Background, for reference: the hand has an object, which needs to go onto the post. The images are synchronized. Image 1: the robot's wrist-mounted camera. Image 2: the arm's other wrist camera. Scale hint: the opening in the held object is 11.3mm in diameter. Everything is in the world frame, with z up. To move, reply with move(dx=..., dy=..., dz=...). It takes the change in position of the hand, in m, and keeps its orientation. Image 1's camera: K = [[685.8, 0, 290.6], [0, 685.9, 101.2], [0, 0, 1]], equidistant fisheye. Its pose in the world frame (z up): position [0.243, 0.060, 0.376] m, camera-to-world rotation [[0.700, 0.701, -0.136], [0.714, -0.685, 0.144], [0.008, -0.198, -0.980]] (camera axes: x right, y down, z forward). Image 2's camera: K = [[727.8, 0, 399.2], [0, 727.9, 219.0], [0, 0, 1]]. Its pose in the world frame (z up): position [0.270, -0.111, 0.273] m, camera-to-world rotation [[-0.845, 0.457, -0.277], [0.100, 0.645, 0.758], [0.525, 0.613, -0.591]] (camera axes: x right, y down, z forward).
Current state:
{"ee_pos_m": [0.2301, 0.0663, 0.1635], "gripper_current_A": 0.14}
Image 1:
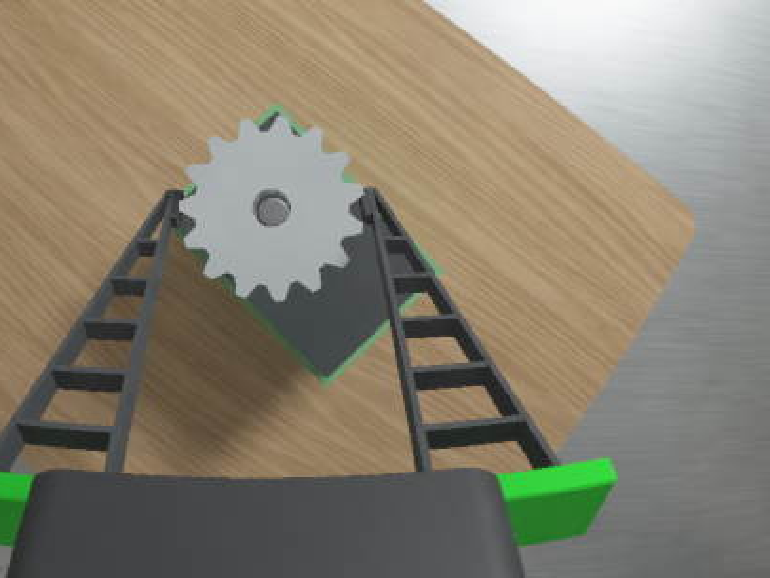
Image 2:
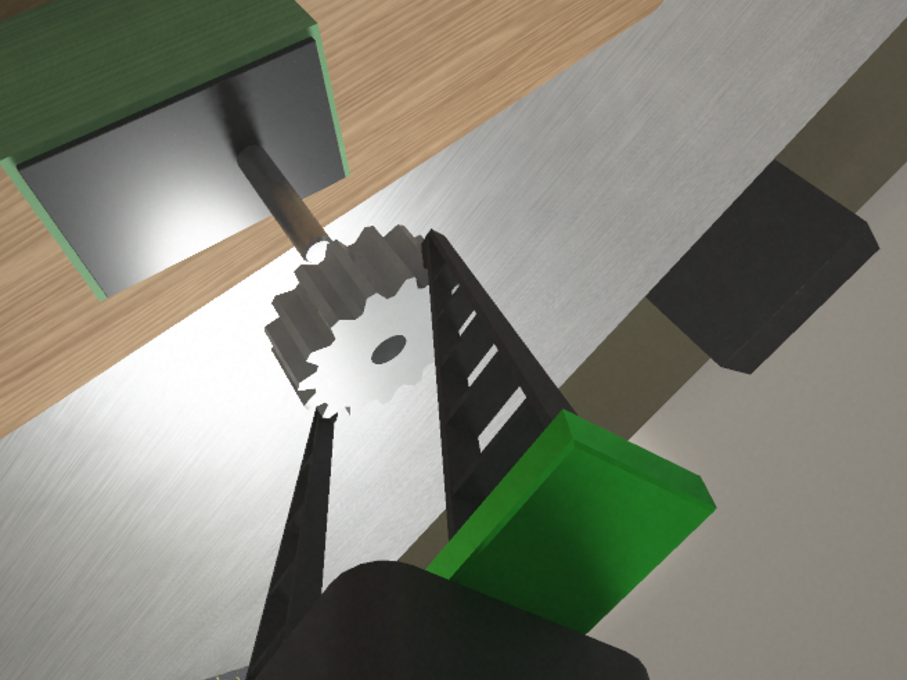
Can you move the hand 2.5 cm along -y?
move(dx=0.0000, dy=-0.0250, dz=0.0000)
